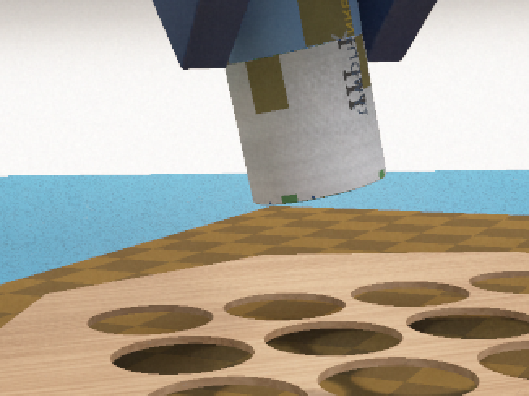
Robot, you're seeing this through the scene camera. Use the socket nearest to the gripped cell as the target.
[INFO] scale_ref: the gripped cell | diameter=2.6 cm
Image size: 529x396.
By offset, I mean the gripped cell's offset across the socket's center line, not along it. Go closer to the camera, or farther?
Farther.
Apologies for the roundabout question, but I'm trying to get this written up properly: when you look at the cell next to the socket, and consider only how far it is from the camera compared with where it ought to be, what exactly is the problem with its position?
It's too close to the camera
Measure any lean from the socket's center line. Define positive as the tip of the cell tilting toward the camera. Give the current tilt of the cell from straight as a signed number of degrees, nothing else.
-2
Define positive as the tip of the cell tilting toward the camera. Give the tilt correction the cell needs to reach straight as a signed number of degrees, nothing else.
2
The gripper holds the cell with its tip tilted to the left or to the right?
The tip is tilted to the right.
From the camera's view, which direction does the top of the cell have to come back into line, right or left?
Right
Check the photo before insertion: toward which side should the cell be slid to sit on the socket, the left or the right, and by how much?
The right, 2 mm
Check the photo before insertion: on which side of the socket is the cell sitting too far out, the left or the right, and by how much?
The left, 2 mm
